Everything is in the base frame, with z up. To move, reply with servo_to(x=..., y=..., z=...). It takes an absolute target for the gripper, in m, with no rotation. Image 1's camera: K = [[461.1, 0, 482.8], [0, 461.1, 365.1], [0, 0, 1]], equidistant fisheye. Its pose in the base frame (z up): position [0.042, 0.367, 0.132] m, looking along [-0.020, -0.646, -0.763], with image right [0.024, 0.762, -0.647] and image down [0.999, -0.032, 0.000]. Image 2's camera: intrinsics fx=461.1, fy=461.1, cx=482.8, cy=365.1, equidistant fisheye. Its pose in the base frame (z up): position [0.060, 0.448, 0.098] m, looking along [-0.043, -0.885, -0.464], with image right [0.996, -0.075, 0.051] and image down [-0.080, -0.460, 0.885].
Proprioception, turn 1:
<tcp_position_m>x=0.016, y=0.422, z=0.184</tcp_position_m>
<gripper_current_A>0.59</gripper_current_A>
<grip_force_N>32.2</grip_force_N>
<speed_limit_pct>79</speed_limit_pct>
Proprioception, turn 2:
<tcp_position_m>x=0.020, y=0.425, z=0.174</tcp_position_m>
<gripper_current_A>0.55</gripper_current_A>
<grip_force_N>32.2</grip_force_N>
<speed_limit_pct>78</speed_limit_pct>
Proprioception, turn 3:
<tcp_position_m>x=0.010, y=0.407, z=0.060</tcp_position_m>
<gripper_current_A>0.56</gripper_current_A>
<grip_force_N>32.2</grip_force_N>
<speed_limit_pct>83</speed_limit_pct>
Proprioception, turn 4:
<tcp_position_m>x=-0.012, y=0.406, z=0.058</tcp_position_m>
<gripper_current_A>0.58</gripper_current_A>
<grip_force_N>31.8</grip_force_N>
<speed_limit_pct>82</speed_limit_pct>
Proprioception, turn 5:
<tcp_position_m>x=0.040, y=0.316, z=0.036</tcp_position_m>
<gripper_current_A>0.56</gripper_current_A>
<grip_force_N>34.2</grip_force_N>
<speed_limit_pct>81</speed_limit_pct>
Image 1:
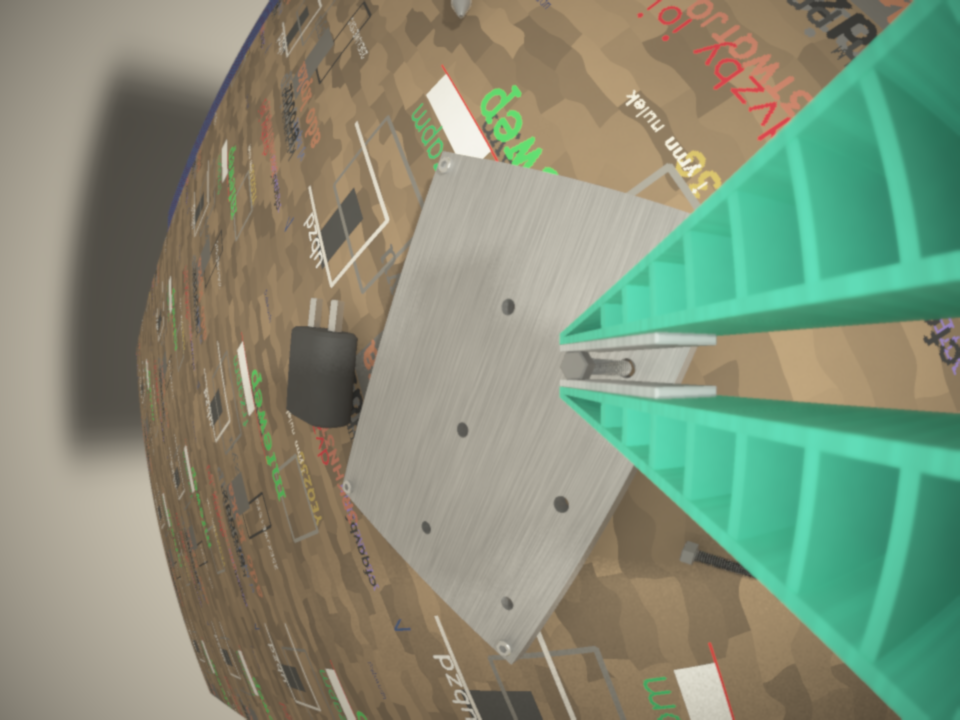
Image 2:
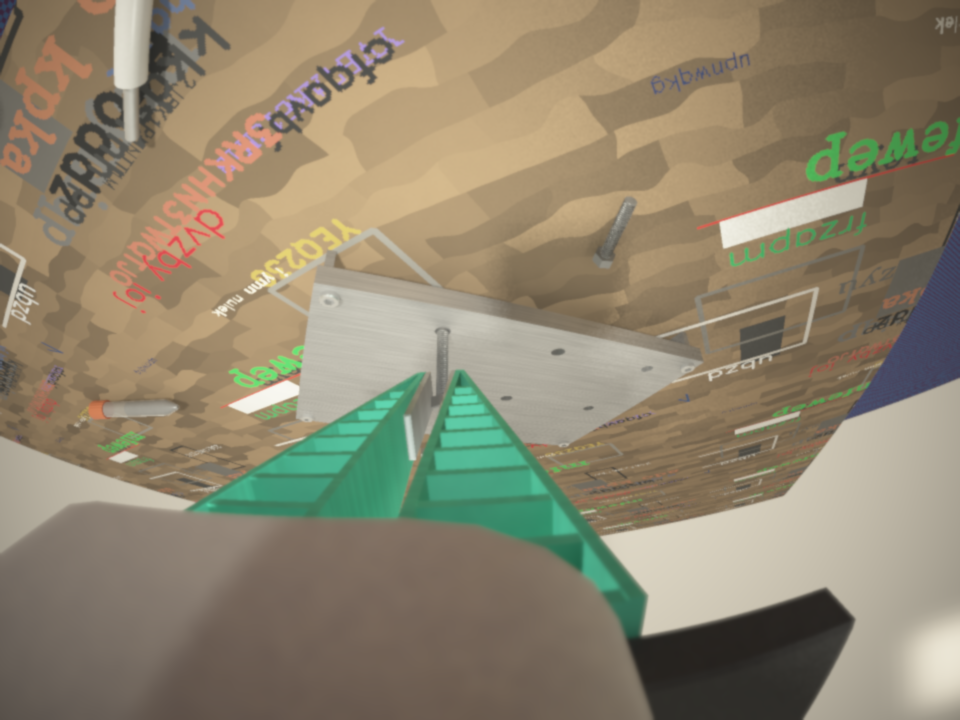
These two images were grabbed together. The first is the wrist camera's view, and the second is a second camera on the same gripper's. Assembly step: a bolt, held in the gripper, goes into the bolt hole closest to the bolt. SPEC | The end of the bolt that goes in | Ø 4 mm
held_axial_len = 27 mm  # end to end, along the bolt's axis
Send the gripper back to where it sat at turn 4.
servo_to(x=-0.012, y=0.406, z=0.058)
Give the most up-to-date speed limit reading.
81%
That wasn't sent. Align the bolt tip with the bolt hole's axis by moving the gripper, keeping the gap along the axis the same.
servo_to(x=0.040, y=0.316, z=0.036)
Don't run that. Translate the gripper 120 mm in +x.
servo_to(x=0.160, y=0.316, z=0.036)
